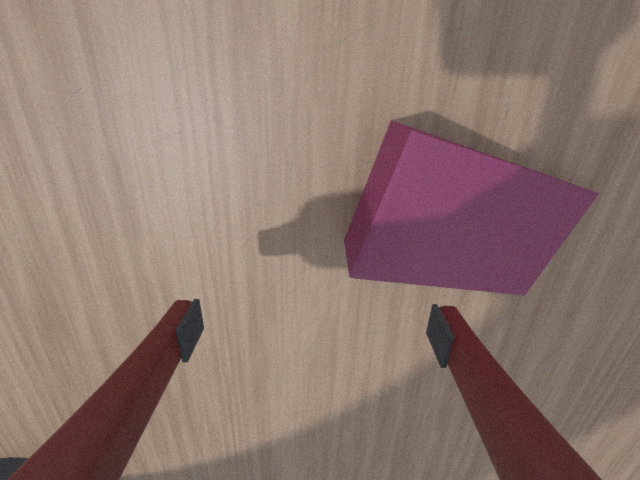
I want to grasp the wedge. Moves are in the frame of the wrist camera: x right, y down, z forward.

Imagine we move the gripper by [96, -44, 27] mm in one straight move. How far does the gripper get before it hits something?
About 61 mm
